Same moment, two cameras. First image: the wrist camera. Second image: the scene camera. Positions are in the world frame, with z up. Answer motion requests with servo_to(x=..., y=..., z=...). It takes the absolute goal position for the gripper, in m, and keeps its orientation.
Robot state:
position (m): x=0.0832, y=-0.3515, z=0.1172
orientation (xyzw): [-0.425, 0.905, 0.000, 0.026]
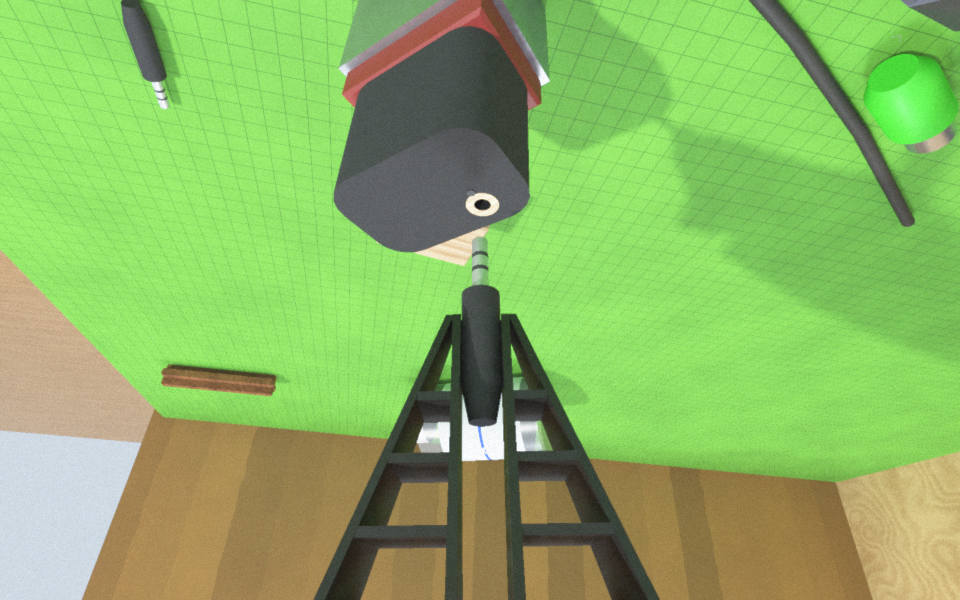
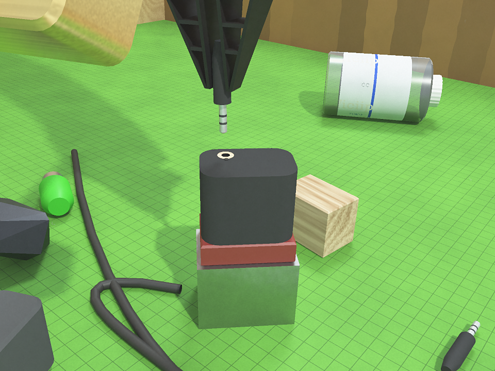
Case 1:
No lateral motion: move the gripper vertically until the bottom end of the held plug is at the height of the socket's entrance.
servo_to(x=0.0832, y=-0.3515, z=0.1048)

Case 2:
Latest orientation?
[-0.425, 0.905, 0.000, 0.026]
